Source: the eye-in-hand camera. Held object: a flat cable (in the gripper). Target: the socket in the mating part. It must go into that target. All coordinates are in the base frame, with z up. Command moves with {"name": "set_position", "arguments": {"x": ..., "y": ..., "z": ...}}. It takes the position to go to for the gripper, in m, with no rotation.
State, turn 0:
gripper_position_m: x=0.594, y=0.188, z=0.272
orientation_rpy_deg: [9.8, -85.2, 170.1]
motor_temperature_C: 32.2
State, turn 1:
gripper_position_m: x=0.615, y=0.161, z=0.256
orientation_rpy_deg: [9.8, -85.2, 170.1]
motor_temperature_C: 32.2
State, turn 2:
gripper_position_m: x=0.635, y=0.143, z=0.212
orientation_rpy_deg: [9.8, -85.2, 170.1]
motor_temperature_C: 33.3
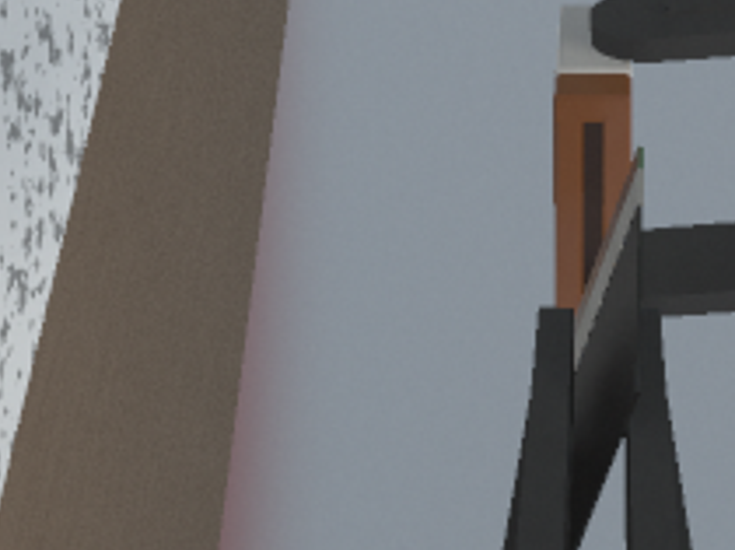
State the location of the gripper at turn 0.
x=0.594, y=0.188, z=0.272
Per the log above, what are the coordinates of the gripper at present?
x=0.635, y=0.143, z=0.212
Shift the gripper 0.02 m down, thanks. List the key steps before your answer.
Now at x=0.635, y=0.143, z=0.212
Move by x=0.000, y=0.000, z=-0.020
x: 0.635 + 0.000 = 0.635
y: 0.143 + 0.000 = 0.143
z: 0.212 - 0.020 = 0.192
Answer: {"name": "set_position", "arguments": {"x": 0.635, "y": 0.143, "z": 0.192}}
